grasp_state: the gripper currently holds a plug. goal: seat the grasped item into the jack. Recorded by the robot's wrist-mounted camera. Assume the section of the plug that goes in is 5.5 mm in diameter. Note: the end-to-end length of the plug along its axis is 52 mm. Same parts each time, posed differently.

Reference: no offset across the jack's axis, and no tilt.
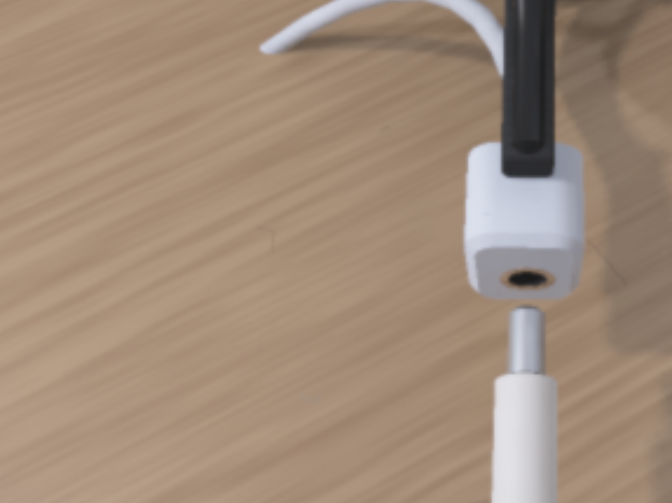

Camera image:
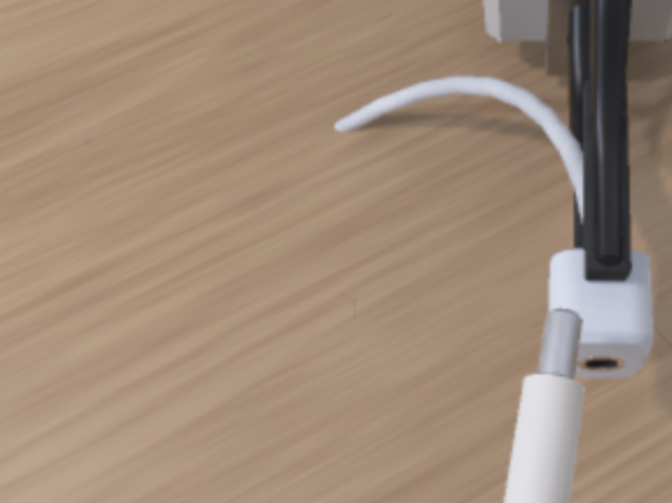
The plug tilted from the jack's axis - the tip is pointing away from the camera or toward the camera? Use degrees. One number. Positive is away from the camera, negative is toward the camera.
1
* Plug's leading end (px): (564, 313)
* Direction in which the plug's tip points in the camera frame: [0.17, -0.90, 0.39]

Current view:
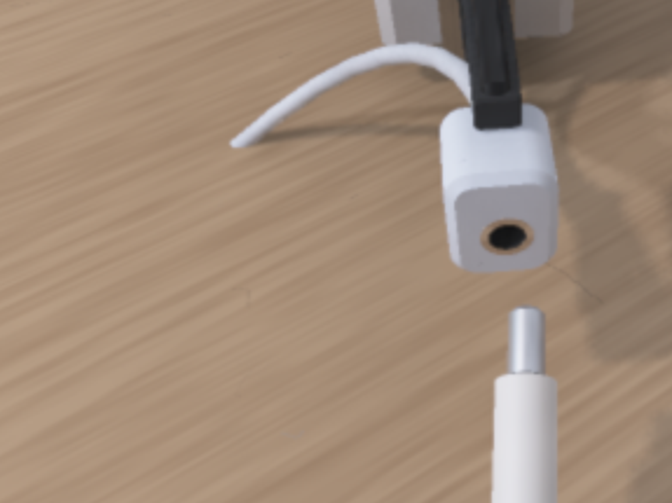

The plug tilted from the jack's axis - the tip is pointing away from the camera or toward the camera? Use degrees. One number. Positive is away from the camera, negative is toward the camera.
-15
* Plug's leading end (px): (527, 310)
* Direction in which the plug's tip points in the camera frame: [0.03, -0.92, 0.40]
